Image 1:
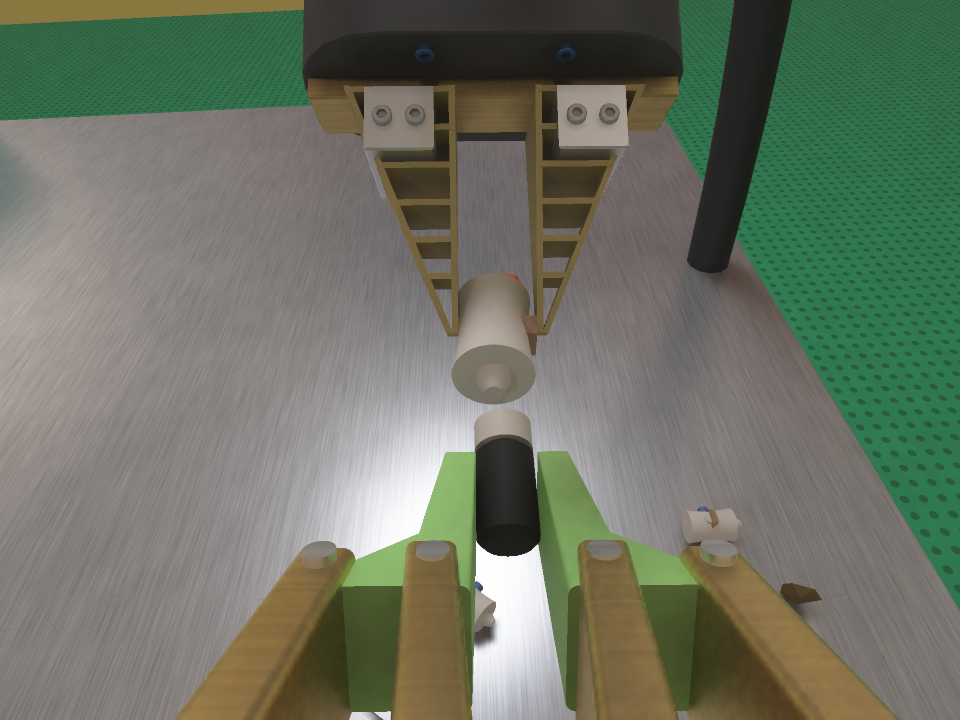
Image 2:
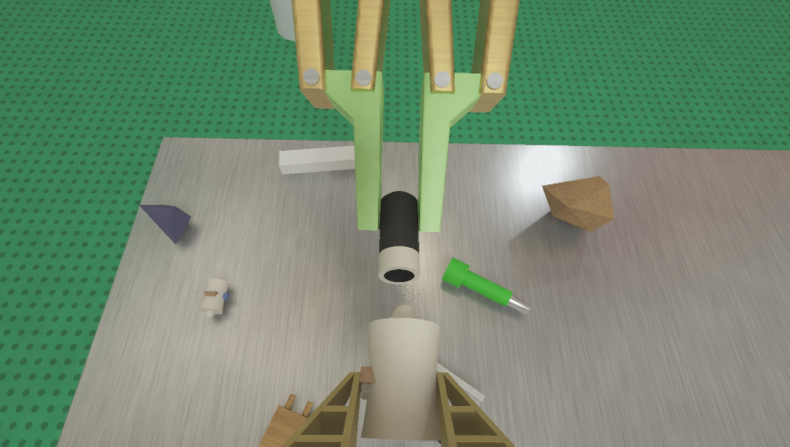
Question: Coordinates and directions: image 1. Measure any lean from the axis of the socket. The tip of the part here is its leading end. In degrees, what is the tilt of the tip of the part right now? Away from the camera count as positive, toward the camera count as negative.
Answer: -4.5°
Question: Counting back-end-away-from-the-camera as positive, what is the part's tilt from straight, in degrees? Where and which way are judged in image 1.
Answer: 4.5 degrees
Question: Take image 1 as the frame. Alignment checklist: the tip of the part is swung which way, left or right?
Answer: left
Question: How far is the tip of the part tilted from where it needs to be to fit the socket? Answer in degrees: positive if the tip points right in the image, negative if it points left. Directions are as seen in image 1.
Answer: -1.6°
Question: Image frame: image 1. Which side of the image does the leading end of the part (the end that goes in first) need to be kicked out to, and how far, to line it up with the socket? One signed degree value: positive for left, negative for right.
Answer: -1.6°
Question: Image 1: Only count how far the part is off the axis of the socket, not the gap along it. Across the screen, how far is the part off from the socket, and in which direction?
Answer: 2 mm to the left
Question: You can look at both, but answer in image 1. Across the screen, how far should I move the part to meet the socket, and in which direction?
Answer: 2 mm to the right
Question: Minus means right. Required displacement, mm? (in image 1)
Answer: -2 mm
